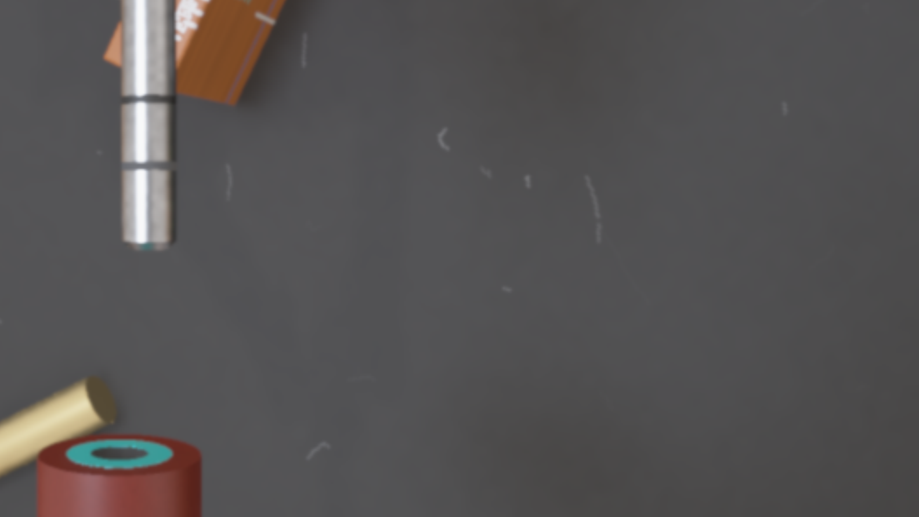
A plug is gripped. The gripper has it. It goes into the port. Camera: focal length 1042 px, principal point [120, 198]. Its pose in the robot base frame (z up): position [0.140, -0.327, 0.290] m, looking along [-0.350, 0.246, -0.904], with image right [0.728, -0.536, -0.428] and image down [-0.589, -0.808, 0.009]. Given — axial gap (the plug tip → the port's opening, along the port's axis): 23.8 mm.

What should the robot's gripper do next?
Shift the plug 3.5 mm left and 0.5 mm farther from the camera. Then guide it straight in.
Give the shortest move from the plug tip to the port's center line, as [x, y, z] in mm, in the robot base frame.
[-2.8, 2.0, 1.0]
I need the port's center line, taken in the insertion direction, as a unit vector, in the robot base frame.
[-0.59, -0.81, 0.00]
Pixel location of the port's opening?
[119, 453]
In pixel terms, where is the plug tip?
[149, 248]
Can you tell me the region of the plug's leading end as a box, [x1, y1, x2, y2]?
[130, 247, 168, 249]
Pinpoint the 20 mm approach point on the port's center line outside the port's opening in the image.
[118, 281]
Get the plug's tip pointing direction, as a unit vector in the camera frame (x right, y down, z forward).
[0.00, 1.00, 0.01]
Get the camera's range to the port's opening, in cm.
12.5 cm
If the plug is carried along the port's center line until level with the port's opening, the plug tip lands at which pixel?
[150, 454]
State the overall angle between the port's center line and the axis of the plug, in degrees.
0.0 degrees
